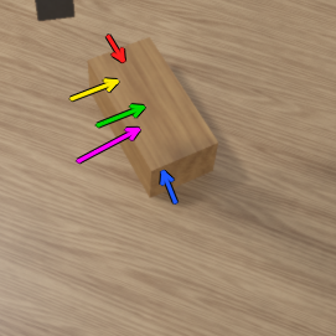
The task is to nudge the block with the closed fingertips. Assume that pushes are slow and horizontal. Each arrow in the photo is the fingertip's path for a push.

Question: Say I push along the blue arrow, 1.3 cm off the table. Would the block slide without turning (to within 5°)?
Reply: Yes.
